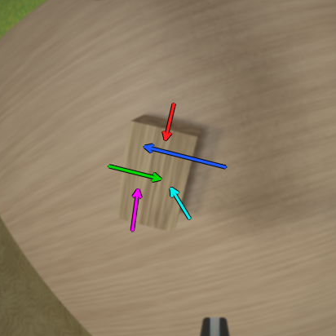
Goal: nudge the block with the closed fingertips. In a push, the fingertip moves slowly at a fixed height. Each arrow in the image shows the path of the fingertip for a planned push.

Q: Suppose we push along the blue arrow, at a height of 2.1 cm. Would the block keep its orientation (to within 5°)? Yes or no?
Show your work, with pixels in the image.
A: The push goes from (225, 167) to (145, 146).
In the image, it goes mostly left.
The center of mass is at (157, 172).
The push's line passes above the center of mass.
Pushing left, above the center of mass, turns it counterclockwise.
Answer: No
